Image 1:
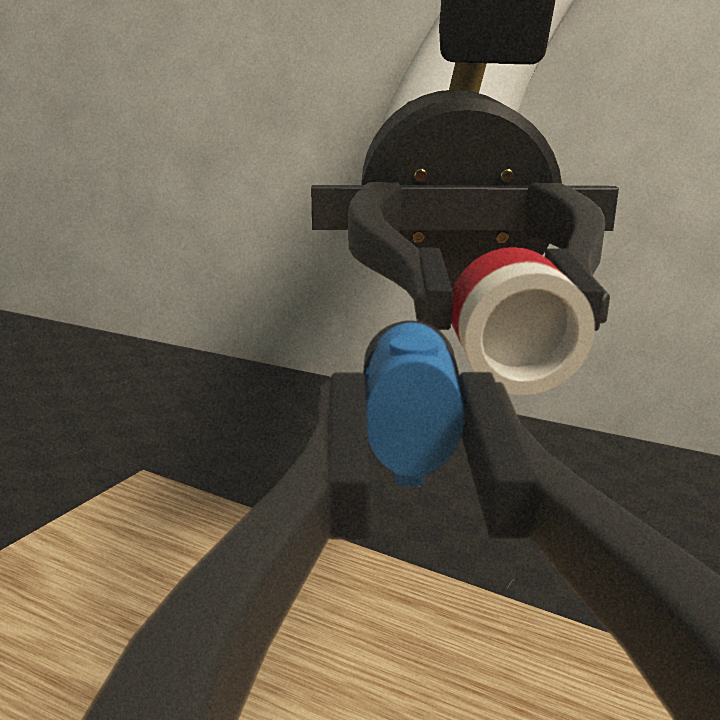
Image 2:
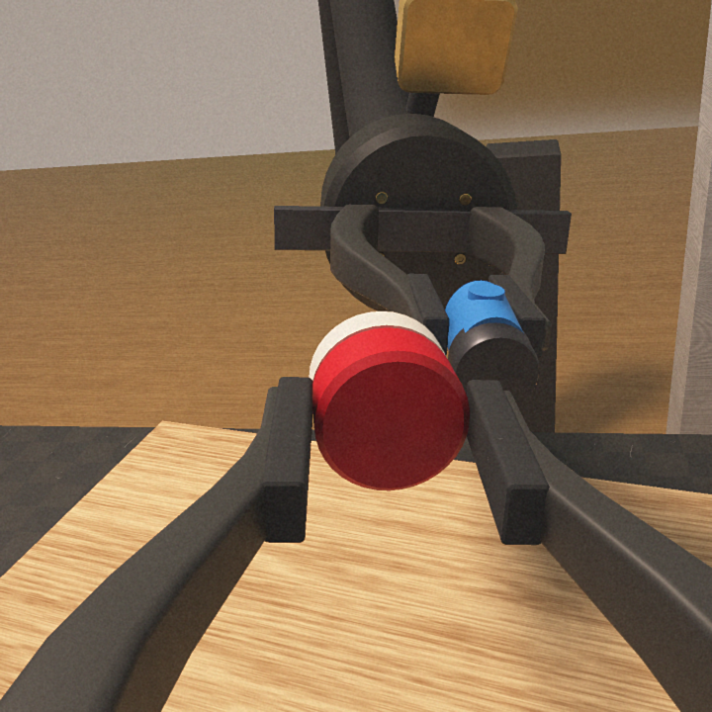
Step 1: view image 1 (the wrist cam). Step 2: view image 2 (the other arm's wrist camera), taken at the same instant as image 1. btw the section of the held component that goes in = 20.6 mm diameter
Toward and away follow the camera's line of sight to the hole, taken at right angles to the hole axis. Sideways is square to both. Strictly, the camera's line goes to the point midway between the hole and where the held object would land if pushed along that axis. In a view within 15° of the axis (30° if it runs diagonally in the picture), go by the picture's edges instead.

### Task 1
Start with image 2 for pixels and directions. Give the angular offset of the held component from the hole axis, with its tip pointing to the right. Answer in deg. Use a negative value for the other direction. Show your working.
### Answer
Tip at (496, 375)
30 mm back along its center line: (477, 324)
If it were straight, that would be at (466, 330)
The difference has a component of 12.5 px to the right
At about 3.71 px/mm, that's 12.5 / 3.71 = 3.4 mm
Its tail end leans asin(3.4 / 30) = 7° that way, so its tip points to the left
Answer: -7
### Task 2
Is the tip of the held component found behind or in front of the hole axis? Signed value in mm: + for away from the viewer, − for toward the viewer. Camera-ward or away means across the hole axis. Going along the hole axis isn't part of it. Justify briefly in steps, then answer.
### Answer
Image 2: tip at (496, 375), hole at (378, 376)
Image 1: tip at (409, 362), hole at (530, 336)
Let g be the gap along the axis, d the offset away from image 2's camera, and s the offset to the right in image 2
s ≈ 24.4 mm
In image 2 it looks -8.1 mm out along the axis: 0.43 g - 0.89 d + 0.15 s = -8.1
In image 1 it looks -10.5 mm out along the axis: 0.45 g + 0.38 d - 0.81 s = -10.5
Solving: g = 6.7 mm, d = 16.4 mm
Answer: 16.4
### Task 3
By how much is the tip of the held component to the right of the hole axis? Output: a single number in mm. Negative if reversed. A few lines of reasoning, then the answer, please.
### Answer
Tip at (496, 375), hole at (378, 376)
Gap along the axis ≈ 6.7 mm
Pushed straight in, it lands at (504, 387)
Its miss has a component of 108.7 px to the right
Scale that way ≈ 4.45 px/mm
Offset = 108.7 / 4.45 = 24.4 mm
Answer: 24.4
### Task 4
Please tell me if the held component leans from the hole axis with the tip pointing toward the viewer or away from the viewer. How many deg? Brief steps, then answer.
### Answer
Tip at (496, 375)
30 mm back along its center line: (477, 324)
If it were straight, that would be at (466, 330)
The difference has a component of 1.4 px toward the viewer
At about 3.34 px/mm, that's 1.4 / 3.34 = 0.4 mm
Its tail end leans asin(0.4 / 30) = 1° that way, so its tip points away from the viewer
Answer: Away, 1°
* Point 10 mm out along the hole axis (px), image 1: (541, 352)
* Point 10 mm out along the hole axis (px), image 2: (372, 359)
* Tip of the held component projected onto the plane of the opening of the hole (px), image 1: (406, 351)
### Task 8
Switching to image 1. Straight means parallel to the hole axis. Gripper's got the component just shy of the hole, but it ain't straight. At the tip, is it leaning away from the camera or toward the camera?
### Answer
Away
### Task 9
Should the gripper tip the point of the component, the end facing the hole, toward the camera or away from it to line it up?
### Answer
Toward the camera
